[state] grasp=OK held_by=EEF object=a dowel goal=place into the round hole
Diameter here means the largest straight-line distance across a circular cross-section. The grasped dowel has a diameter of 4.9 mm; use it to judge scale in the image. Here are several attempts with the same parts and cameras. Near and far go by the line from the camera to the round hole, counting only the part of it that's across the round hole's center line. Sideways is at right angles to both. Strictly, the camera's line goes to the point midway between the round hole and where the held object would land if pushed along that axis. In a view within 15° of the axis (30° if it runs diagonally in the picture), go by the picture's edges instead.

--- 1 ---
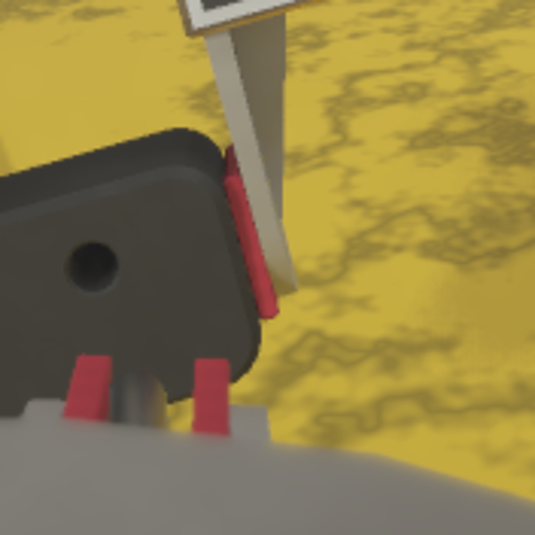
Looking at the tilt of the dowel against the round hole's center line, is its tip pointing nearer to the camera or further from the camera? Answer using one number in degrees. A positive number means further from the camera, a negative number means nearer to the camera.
11

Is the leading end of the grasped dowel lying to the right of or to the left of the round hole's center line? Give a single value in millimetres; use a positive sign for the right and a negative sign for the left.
6.4

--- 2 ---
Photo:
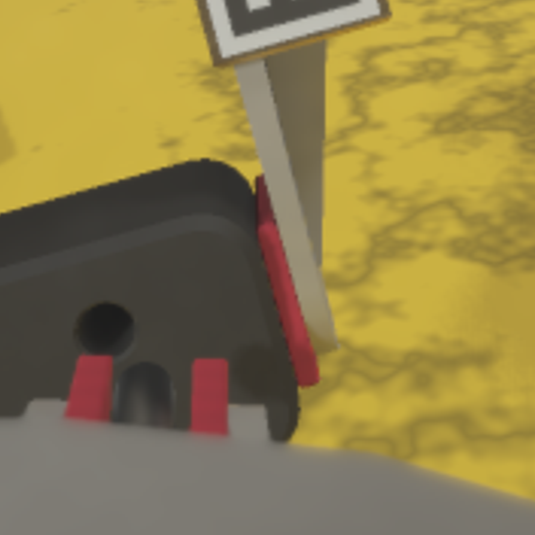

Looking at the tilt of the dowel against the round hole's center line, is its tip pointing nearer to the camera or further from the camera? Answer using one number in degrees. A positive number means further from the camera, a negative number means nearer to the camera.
11

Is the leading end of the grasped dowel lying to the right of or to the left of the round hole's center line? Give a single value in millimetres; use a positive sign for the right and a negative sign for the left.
4.1

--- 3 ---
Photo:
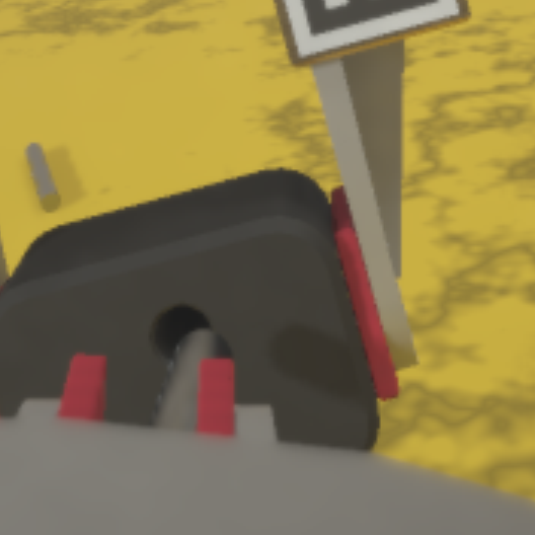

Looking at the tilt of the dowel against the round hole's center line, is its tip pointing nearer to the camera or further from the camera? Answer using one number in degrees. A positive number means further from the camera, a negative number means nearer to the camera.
0

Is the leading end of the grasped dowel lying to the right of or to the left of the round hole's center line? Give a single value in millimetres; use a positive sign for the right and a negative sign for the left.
2.1

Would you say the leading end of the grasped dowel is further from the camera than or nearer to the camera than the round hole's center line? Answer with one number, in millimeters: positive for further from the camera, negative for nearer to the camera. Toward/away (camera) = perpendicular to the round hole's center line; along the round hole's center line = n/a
-2.2

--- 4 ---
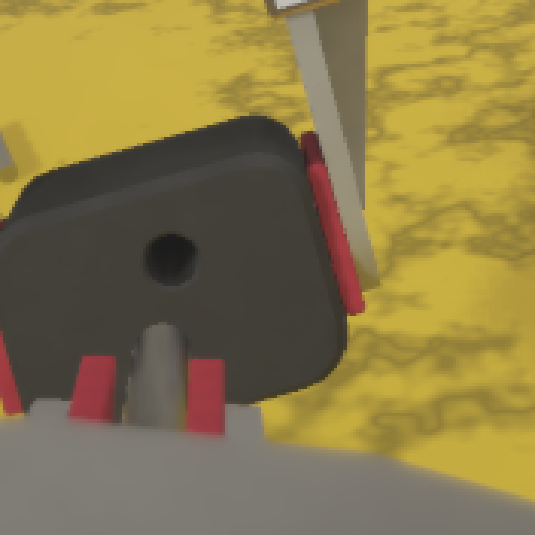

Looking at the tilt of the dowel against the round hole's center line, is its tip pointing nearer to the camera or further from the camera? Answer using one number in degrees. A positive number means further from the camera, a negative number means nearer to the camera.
0

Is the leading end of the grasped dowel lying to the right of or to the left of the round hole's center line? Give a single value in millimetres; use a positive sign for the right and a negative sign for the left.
0.0

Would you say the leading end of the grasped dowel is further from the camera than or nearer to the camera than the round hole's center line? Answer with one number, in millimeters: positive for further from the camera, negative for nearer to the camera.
0.0

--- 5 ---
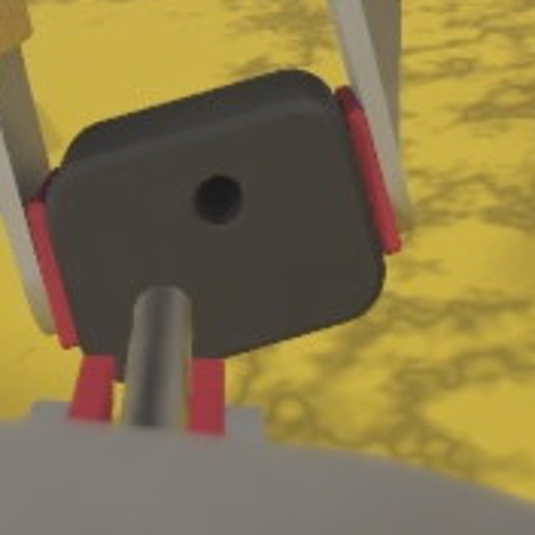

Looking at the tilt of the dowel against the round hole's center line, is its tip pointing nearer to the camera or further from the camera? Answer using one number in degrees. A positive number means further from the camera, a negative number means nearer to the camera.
-10

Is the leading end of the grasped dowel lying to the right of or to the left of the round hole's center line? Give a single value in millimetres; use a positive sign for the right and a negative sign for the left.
-4.6

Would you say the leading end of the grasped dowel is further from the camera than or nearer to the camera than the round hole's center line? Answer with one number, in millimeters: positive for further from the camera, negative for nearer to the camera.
0.5

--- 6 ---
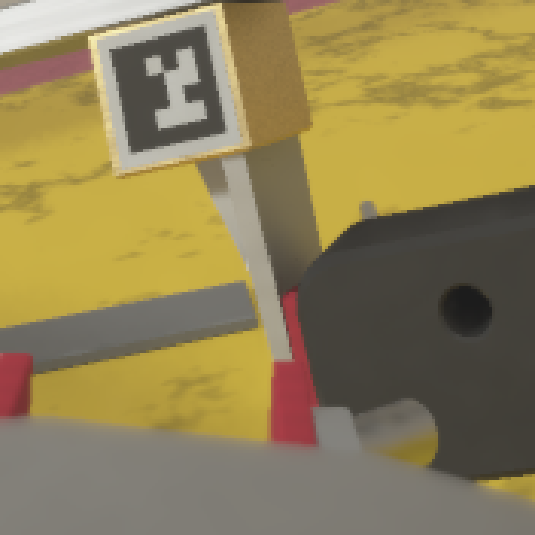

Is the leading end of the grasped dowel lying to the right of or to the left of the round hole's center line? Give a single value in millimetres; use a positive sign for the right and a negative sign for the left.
0.0

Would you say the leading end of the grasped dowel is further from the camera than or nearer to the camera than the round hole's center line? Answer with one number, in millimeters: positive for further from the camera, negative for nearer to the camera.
0.0

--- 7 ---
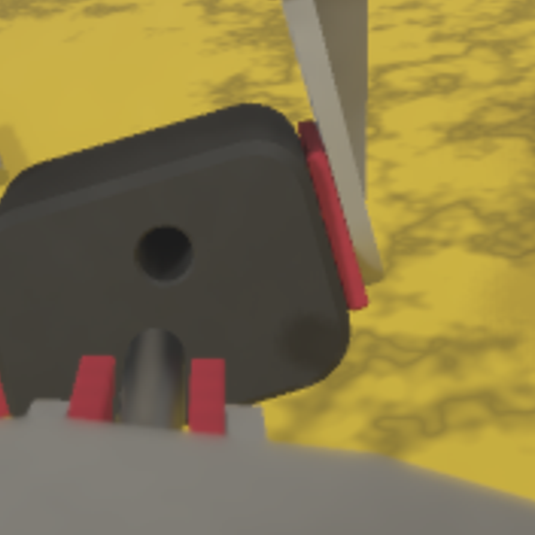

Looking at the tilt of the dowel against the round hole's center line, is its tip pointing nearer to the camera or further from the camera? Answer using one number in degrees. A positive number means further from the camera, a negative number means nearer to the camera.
1

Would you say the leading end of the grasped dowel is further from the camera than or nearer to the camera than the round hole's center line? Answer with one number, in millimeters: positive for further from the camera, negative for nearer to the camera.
3.1

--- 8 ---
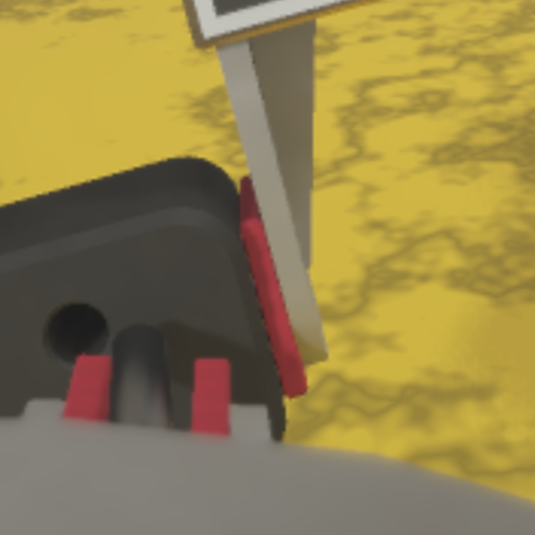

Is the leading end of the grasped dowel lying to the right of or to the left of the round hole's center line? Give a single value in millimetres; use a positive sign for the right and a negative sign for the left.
5.3
